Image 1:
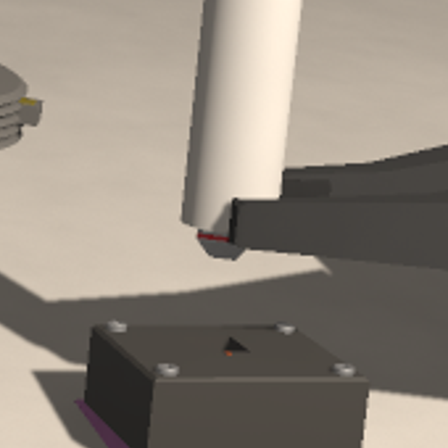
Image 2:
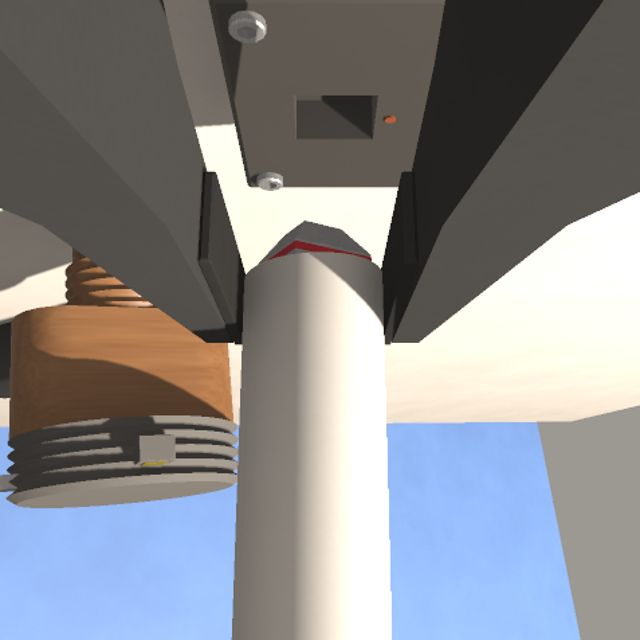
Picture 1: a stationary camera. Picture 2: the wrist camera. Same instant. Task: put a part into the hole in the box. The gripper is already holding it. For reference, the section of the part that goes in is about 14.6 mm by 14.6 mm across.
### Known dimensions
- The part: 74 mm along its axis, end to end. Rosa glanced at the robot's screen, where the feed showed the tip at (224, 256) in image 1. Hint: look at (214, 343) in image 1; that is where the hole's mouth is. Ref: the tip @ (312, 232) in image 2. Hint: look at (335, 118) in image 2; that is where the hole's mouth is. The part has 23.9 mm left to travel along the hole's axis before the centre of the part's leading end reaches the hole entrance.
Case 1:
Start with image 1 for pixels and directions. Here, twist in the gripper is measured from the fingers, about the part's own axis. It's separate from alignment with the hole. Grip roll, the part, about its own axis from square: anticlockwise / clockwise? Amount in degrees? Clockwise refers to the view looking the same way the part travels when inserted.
Clockwise, 31 deg
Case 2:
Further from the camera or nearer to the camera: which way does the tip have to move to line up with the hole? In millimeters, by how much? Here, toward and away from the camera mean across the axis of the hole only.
Nearer, 4.5 mm
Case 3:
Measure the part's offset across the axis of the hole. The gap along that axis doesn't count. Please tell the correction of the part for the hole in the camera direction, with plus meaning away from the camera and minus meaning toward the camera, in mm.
-4.5 mm
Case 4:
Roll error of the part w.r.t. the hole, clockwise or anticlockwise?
Clockwise
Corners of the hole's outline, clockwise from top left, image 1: (179, 335), (230, 336), (250, 351), (199, 351)
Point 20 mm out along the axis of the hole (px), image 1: (222, 273)
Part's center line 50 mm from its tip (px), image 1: (244, 77)
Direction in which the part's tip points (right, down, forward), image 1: [-0.09, 0.97, 0.21]
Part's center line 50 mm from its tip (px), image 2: (311, 531)
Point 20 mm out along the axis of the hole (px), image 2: (335, 216)
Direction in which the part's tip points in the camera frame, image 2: [0.00, -0.95, 0.31]
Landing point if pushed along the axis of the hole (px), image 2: (313, 112)
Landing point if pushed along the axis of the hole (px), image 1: (215, 339)
